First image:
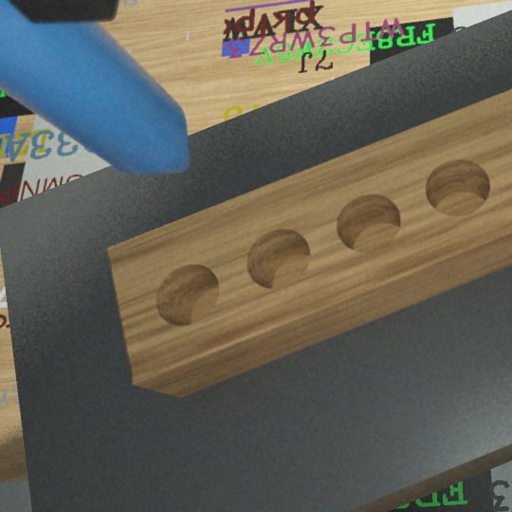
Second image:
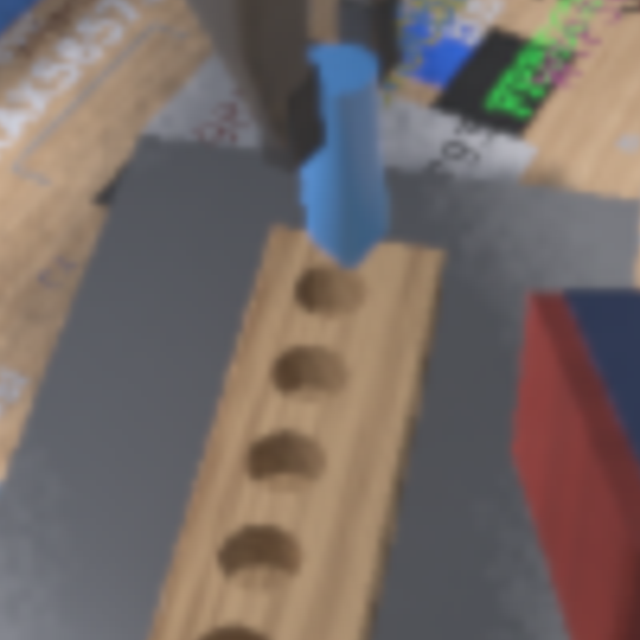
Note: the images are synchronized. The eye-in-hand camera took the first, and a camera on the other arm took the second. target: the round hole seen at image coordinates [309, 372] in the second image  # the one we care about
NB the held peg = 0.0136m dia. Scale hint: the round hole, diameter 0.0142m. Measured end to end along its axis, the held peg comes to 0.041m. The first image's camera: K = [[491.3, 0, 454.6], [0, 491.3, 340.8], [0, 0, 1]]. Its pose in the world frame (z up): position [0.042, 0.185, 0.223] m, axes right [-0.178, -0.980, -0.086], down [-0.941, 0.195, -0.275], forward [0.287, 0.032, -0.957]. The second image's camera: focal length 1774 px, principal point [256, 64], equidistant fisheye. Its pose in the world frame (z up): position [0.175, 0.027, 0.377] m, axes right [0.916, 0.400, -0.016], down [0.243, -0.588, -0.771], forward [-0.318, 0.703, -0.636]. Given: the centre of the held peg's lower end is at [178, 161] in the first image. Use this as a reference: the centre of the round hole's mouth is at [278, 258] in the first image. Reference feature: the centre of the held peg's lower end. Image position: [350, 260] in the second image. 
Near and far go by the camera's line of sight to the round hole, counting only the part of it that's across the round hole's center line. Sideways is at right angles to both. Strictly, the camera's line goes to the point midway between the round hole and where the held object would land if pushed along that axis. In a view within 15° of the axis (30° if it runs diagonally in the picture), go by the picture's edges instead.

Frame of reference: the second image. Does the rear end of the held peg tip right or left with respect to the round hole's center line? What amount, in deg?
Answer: left, 5 degrees
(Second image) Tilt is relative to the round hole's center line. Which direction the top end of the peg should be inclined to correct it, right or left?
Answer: It should be inclined to the right.
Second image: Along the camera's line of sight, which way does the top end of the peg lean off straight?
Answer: Away from the camera
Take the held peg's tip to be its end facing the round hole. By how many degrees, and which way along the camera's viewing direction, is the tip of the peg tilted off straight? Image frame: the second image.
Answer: 3° toward the camera
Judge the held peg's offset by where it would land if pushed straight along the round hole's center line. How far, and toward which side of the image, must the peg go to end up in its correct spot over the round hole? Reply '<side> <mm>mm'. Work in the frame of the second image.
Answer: left 7.0mm
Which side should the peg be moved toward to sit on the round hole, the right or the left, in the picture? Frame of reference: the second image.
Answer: left
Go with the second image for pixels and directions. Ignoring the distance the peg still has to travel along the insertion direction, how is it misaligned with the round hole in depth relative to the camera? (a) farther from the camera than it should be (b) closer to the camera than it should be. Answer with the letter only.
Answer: a
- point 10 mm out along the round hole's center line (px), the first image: [256, 236]
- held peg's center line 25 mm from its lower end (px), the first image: [40, 46]
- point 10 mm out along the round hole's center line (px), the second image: [309, 336]
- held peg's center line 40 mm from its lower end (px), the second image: [335, 74]
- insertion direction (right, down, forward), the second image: [0.02, 0.77, 0.64]
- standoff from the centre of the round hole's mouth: 27.3 mm
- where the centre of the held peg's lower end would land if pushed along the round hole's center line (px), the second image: [347, 364]
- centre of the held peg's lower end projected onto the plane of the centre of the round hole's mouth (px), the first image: [256, 239]
